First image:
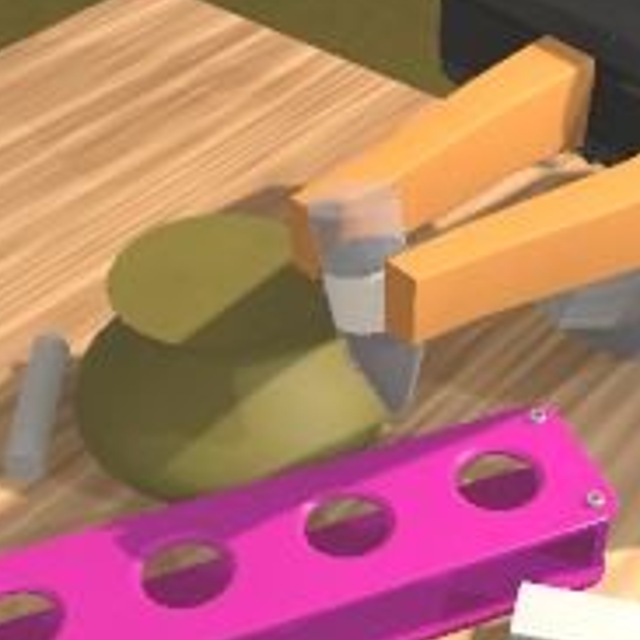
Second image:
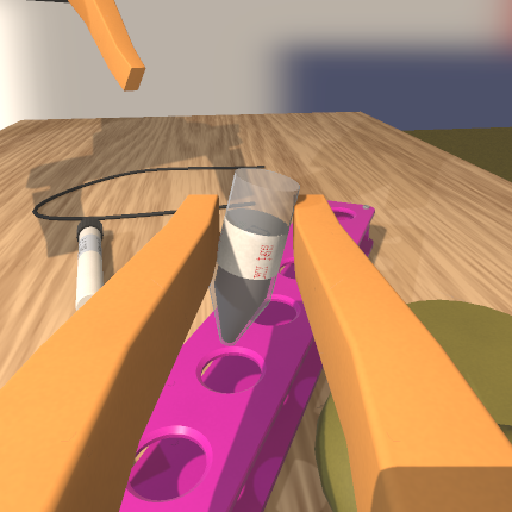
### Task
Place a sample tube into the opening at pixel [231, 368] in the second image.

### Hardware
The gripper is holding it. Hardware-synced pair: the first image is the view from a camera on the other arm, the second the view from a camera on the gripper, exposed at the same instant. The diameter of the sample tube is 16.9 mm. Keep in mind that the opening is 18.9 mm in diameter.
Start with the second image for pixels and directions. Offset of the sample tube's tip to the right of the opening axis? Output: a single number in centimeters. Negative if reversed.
-0.08

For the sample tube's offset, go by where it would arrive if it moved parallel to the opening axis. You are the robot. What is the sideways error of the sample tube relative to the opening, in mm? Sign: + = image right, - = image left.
-0.8 mm
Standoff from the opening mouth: 2.11 cm
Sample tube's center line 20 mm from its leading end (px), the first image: (379, 326)
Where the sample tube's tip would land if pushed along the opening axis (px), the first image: (399, 482)
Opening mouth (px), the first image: (346, 522)
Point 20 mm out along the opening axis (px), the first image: (341, 455)
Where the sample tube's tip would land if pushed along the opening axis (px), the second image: (229, 408)
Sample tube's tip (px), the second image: (227, 341)
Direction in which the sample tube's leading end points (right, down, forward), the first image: [0.16, 0.73, 0.67]
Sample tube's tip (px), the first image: (398, 411)
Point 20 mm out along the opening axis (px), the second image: (229, 310)
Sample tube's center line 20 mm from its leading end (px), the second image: (244, 274)

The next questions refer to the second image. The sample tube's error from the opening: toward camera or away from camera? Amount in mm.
Toward camera, 16.6 mm.

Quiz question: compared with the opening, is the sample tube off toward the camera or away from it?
Toward it
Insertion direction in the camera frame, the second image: [0.00, 0.98, 0.22]

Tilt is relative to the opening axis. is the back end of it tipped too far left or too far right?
right

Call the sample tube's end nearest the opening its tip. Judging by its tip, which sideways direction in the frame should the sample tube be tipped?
Right
